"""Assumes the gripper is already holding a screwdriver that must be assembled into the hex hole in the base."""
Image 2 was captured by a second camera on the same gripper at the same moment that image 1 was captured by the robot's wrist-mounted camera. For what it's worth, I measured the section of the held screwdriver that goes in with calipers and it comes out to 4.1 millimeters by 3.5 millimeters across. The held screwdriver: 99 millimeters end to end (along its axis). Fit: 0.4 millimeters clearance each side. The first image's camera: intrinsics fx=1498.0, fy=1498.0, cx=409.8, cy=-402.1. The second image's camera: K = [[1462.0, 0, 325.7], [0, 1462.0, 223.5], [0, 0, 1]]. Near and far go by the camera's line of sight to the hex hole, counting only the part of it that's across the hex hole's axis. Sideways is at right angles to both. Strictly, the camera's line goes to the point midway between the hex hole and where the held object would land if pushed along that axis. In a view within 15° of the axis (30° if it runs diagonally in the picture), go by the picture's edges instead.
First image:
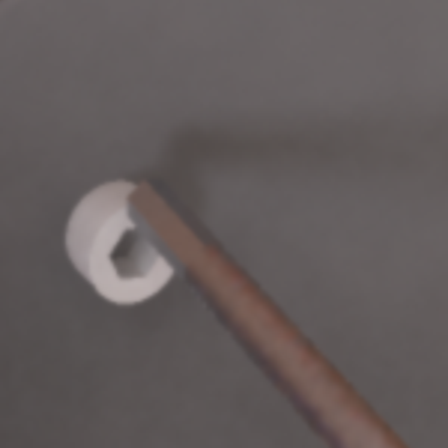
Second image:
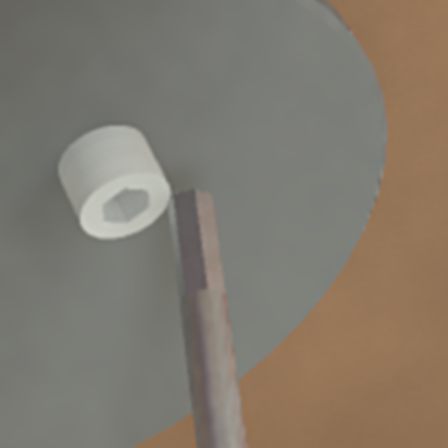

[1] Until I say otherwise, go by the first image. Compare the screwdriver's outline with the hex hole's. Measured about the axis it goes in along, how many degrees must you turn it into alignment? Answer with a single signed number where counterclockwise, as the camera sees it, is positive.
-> +11 degrees
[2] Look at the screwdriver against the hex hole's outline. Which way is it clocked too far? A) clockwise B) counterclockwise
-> A
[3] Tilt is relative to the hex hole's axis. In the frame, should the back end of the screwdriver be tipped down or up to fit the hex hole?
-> up
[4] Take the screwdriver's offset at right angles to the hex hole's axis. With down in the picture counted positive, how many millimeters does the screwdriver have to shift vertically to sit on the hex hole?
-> 3.7 mm
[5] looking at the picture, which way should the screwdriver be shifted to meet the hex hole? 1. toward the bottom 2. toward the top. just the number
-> 1
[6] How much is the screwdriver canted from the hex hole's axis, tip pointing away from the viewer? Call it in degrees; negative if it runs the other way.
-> -18
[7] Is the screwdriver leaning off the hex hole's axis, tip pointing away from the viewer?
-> no
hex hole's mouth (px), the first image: (136, 252)
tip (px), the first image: (143, 196)
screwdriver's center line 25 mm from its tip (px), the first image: (314, 387)
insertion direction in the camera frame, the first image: [-0.53, 0.01, 0.85]
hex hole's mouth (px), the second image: (125, 206)
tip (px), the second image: (189, 197)
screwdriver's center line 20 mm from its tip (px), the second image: (216, 409)
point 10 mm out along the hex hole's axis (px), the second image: (167, 291)
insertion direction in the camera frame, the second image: [-0.42, -0.73, 0.54]
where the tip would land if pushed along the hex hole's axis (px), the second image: (182, 183)
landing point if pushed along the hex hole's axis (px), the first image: (136, 189)
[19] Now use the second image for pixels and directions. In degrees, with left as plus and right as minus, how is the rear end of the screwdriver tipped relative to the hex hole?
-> +17°
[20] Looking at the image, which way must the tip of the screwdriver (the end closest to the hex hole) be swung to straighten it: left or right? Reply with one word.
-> left
